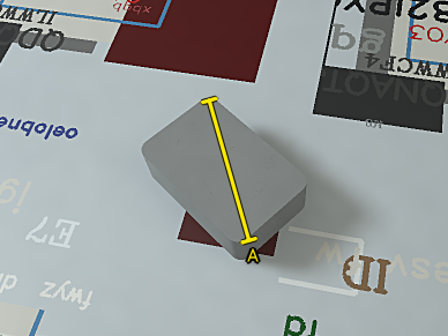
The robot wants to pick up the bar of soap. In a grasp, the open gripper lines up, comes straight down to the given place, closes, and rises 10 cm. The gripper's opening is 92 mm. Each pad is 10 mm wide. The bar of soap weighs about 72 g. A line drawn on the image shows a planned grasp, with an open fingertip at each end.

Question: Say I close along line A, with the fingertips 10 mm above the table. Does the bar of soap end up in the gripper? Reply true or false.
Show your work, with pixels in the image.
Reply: Open fingertips: (209, 100) and (249, 240)
Way in: a finger hits the bar of soap at (257, 227).
Answer: false
